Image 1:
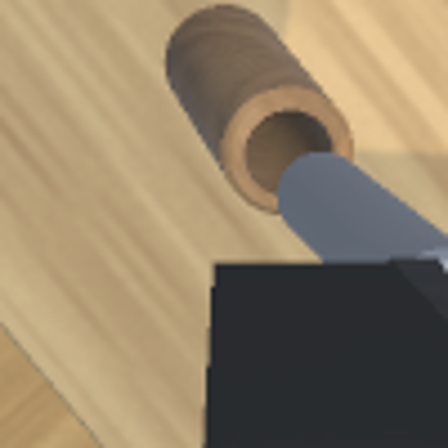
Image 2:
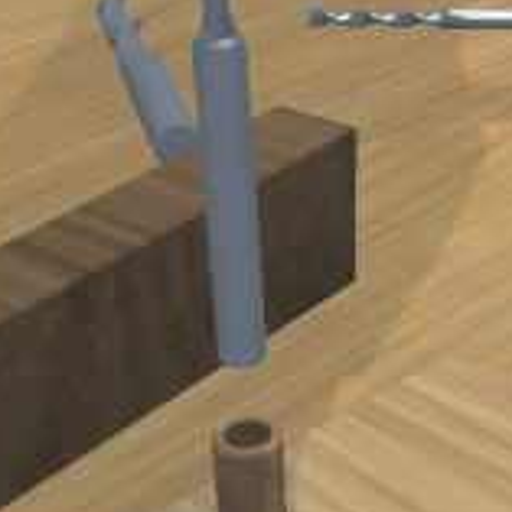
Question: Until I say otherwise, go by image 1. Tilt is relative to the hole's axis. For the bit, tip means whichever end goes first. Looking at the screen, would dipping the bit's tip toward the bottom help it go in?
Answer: No
